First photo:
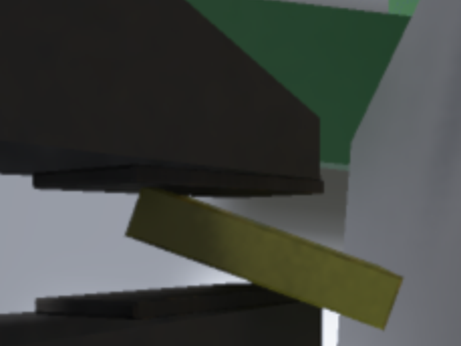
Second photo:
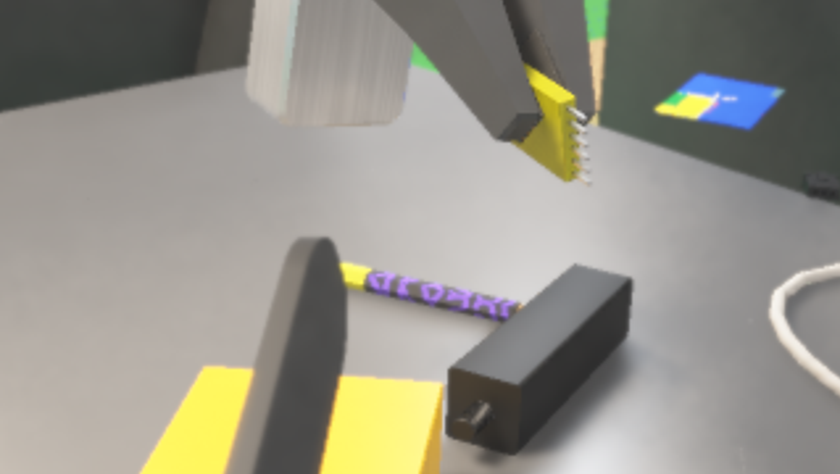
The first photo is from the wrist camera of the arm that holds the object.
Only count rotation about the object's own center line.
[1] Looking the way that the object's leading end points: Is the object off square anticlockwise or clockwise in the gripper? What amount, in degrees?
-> 21 degrees clockwise

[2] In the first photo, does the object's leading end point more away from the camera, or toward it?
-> Away

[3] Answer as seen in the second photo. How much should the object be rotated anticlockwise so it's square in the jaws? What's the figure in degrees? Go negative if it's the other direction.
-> -21

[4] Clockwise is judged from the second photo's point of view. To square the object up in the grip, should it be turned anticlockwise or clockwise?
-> Clockwise
